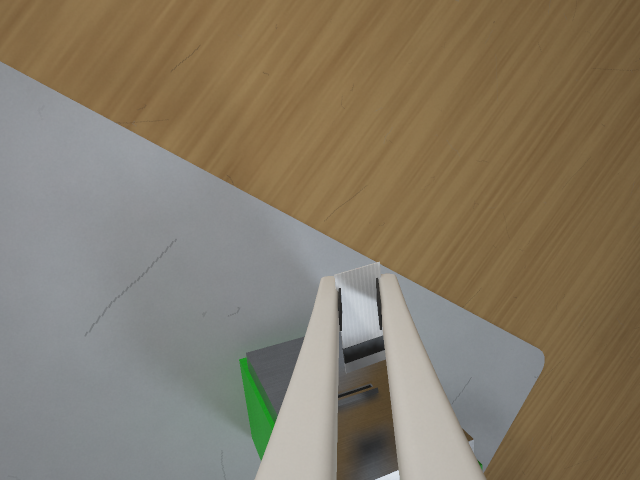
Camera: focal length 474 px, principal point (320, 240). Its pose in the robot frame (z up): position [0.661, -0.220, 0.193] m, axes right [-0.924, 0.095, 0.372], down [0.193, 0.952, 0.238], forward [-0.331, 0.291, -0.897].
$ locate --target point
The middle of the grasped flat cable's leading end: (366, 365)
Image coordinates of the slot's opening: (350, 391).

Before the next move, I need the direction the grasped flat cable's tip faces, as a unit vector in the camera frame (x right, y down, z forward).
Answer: [0.12, 0.90, 0.41]
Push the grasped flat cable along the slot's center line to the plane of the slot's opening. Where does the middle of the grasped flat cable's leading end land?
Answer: (368, 393)
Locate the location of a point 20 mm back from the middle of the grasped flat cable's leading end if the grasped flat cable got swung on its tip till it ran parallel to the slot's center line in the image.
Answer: (362, 311)
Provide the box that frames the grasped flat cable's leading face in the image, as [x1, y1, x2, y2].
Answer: [345, 357, 387, 373]
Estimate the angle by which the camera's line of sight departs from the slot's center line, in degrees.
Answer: 55
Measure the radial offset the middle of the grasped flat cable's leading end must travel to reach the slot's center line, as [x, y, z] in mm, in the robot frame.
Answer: [4.9, 0.0, -4.0]
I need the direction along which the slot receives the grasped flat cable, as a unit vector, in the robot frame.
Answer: [0.00, 1.00, 0.00]
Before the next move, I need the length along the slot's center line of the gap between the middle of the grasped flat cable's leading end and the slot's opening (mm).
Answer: 11.1
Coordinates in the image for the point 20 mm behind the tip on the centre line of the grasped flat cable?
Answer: (361, 315)
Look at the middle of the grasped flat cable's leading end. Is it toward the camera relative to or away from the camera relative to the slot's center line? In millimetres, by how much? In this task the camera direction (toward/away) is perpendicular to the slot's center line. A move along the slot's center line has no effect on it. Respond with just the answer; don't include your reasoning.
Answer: 1.7 mm toward
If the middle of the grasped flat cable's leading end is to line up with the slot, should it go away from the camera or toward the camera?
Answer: Away
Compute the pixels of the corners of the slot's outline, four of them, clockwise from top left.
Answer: (328, 397), (370, 384), (372, 386), (330, 400)
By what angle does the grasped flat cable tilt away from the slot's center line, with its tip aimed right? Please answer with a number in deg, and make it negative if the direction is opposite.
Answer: 1
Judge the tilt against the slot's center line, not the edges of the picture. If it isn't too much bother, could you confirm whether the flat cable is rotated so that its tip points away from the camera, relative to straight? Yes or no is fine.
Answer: Yes
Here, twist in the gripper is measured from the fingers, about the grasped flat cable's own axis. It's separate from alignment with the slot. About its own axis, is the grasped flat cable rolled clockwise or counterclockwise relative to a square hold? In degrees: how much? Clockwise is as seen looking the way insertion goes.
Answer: 24° counterclockwise
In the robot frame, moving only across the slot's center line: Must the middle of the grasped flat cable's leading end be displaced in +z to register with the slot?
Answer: No
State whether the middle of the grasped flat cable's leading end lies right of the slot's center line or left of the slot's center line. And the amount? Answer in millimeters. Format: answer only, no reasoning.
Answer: 6.1 mm right
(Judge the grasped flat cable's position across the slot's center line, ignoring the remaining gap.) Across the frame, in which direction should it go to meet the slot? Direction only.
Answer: left
